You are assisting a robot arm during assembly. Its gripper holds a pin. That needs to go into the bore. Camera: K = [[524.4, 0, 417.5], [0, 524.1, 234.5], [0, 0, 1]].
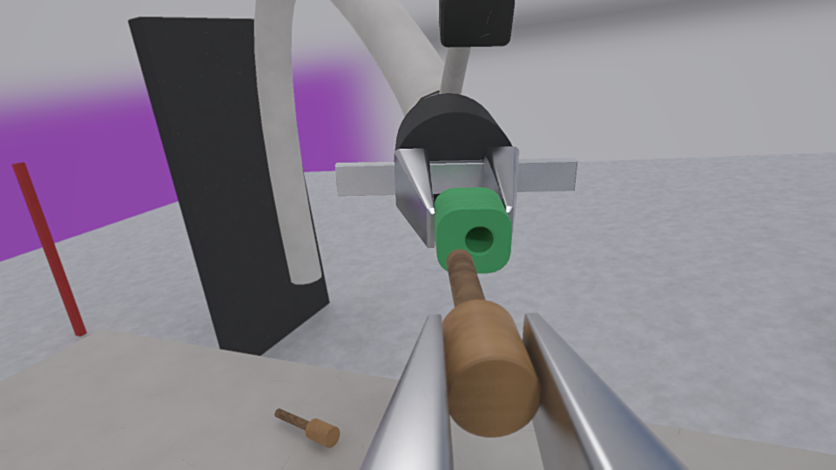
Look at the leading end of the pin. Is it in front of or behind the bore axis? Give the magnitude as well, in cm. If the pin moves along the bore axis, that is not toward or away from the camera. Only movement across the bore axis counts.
0.37 cm in front
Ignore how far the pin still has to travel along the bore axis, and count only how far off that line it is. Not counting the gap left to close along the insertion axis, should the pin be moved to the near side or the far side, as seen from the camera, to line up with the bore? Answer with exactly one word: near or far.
far
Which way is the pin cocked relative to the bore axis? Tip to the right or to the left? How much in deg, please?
1° left
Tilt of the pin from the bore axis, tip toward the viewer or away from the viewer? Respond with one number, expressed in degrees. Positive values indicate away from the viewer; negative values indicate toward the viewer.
6
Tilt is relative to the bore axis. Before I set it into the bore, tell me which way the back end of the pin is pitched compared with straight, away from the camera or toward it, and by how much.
Toward the camera by 6°
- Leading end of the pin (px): (459, 261)
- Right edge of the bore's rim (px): (493, 237)
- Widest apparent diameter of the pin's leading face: 26 px
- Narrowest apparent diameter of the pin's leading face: 24 px
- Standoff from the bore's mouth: 1.94 cm
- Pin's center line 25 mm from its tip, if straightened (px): (467, 301)
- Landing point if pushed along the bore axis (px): (454, 237)
